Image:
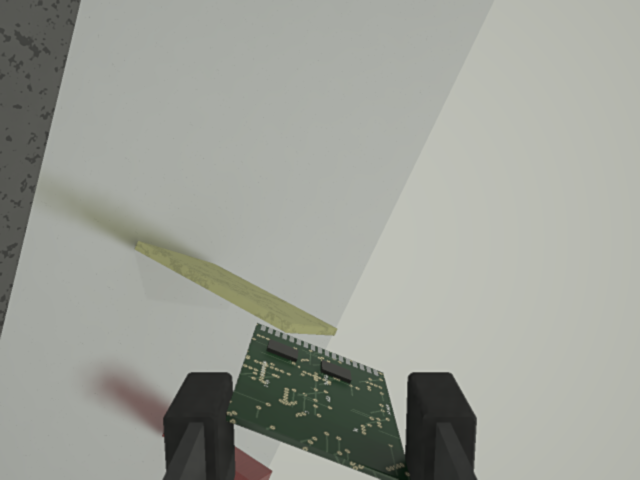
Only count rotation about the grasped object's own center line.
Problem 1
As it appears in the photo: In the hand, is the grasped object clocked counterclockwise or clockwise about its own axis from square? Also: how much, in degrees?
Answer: clockwise, 22.7°

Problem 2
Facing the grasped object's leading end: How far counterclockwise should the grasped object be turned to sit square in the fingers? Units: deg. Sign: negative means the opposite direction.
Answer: -22.7

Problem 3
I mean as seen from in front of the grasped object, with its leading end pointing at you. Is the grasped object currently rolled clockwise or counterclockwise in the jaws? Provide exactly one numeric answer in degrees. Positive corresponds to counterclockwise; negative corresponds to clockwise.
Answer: 22.7

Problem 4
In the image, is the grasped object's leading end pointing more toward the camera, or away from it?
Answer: away

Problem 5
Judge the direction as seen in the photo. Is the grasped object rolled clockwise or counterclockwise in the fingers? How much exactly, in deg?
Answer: clockwise, 22.7°
